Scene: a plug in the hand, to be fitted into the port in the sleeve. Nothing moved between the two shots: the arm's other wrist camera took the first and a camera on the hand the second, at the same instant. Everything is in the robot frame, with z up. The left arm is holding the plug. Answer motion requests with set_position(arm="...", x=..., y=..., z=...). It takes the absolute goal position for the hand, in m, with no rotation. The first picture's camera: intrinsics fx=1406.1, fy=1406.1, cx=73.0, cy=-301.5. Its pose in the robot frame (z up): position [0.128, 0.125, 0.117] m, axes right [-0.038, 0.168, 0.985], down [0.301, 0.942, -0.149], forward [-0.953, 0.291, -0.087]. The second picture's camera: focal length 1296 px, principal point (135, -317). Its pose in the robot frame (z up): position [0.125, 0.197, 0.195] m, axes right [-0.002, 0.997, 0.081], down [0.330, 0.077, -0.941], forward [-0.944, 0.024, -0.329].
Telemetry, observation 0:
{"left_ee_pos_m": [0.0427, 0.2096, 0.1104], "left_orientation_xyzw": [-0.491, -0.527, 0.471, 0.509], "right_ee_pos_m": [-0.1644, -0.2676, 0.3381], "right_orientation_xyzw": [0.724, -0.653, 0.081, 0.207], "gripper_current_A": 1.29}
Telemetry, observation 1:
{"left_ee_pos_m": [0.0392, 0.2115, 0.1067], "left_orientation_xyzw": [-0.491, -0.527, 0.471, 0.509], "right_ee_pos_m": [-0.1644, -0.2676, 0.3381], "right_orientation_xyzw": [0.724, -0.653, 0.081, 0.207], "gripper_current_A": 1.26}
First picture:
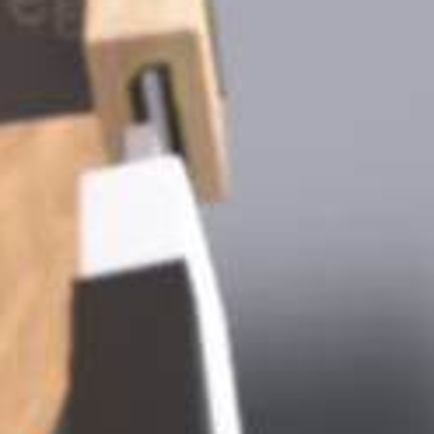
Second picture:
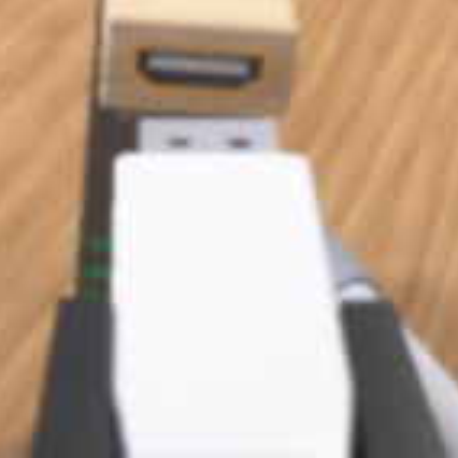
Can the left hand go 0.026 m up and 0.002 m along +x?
set_position(arm="left", x=0.0412, y=0.2115, z=0.1327)
